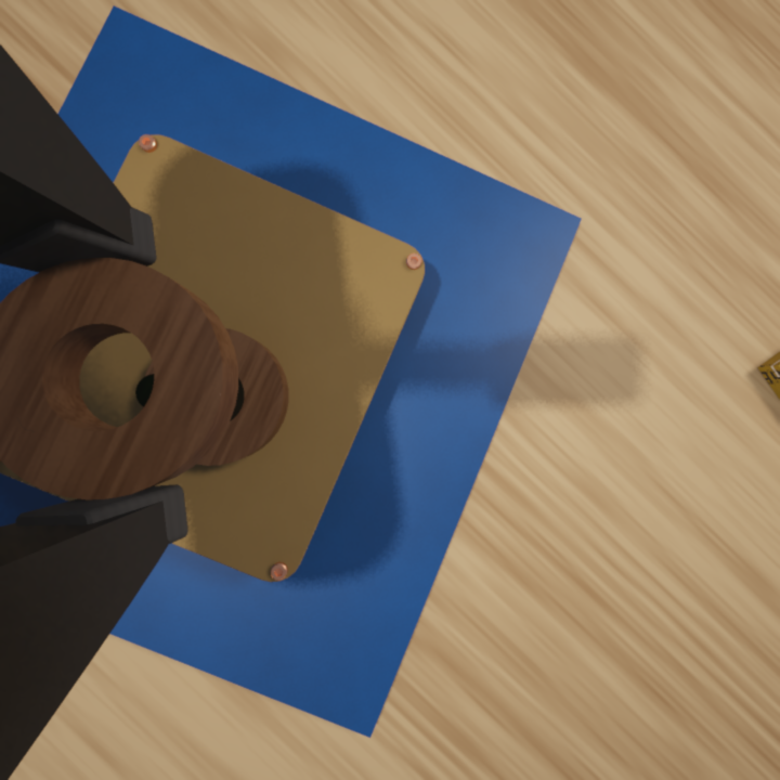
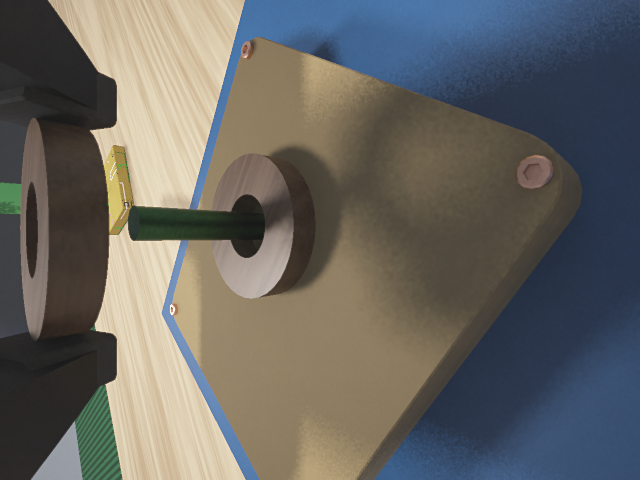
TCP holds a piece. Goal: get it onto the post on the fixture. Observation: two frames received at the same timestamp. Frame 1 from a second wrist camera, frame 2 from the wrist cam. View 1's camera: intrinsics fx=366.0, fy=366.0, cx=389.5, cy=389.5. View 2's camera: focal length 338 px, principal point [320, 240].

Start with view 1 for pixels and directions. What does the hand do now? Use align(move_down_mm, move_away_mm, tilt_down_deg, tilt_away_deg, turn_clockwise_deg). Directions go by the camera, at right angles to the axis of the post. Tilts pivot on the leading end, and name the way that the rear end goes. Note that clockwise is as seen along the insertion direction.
align(2.1, 0.6, 0, 0, 0)
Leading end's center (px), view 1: [129, 380]
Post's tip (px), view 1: [154, 392]
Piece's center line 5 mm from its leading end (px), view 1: [112, 378]
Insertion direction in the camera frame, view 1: [-0.05, 0.04, 1.00]
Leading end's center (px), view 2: [81, 230]
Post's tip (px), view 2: [133, 223]
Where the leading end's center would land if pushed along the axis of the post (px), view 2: [132, 231]
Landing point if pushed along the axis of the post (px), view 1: [158, 383]
